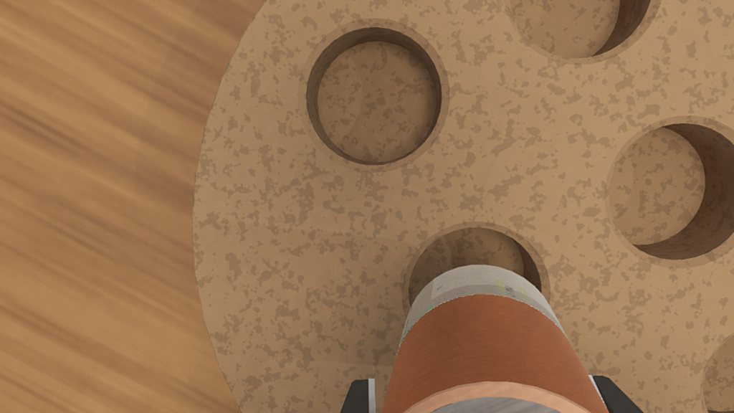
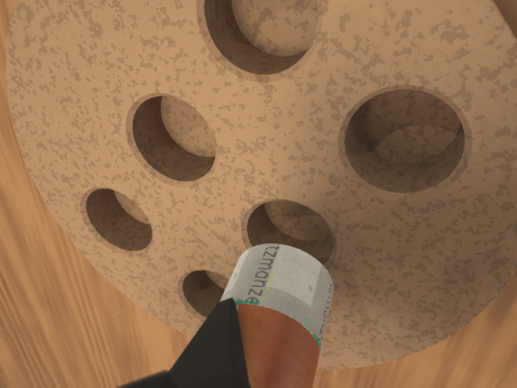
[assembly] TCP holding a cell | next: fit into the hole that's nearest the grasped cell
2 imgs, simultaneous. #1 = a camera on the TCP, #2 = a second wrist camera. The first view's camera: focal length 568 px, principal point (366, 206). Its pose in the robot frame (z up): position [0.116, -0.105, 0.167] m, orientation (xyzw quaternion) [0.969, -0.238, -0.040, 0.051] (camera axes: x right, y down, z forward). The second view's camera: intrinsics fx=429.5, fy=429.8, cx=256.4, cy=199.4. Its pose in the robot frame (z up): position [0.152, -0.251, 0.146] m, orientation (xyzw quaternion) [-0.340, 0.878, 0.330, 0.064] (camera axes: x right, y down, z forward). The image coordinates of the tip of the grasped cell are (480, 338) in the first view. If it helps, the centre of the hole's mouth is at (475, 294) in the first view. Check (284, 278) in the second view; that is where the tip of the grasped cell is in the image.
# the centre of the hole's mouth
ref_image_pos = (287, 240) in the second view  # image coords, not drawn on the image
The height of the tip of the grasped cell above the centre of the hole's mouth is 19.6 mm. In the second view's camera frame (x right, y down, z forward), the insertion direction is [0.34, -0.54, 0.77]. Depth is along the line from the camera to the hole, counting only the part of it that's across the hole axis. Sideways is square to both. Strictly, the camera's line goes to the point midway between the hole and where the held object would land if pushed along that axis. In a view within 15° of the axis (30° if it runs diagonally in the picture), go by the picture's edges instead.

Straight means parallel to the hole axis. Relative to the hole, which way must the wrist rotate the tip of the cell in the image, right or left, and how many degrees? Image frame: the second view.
Right, 3.9 degrees

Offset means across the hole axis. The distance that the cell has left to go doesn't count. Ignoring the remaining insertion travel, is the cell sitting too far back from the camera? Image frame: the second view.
No.

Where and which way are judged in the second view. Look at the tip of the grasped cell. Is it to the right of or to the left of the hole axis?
right

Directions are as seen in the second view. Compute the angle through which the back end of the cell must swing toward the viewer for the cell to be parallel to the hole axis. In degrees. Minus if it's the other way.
4.5

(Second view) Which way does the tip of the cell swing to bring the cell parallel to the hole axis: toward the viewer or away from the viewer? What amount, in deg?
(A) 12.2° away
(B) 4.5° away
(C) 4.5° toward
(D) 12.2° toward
B
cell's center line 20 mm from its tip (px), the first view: (484, 375)
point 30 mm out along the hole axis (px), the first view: (496, 335)
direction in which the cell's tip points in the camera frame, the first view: [0.16, -0.12, 0.98]
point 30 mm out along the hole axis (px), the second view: (260, 298)
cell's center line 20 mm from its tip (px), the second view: (267, 328)
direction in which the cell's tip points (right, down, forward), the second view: [0.29, -0.62, 0.73]
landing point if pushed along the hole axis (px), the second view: (299, 242)
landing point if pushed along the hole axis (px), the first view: (468, 311)
